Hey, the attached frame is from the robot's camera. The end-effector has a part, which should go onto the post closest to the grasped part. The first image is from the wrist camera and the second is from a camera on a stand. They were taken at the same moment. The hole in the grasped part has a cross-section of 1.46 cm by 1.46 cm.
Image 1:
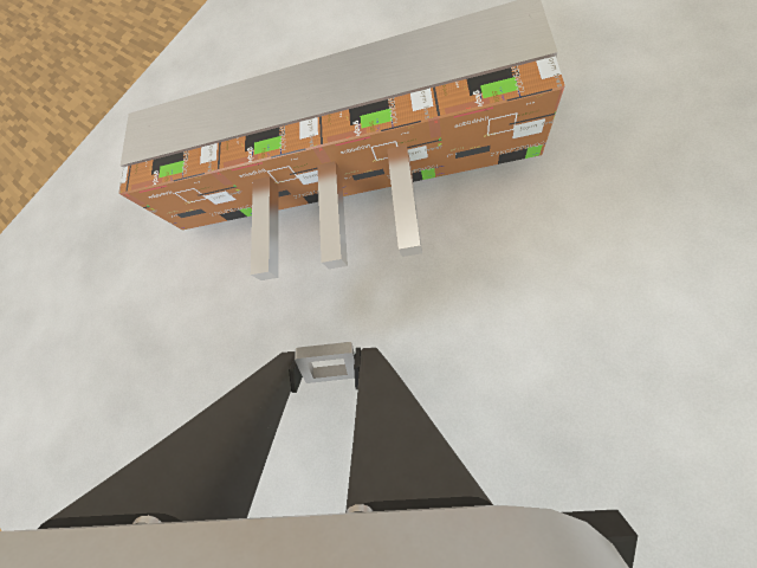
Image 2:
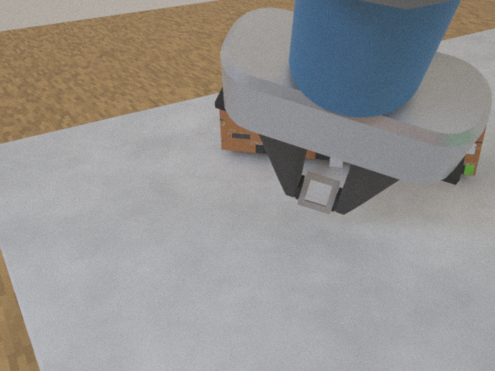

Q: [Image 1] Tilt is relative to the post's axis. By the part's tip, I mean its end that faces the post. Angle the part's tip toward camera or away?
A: toward
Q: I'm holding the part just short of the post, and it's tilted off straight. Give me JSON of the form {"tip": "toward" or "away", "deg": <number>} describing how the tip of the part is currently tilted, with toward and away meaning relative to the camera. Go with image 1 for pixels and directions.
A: {"tip": "away", "deg": 22}
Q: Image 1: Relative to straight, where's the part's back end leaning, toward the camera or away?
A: It's leaning toward the camera.
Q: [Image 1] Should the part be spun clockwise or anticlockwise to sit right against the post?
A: anticlockwise
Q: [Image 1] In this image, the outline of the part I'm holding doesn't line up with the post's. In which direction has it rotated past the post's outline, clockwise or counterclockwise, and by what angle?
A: Clockwise, 13°.
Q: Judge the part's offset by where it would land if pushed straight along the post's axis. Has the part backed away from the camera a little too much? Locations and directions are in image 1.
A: Yes
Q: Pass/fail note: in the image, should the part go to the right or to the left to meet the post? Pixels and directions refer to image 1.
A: To the right
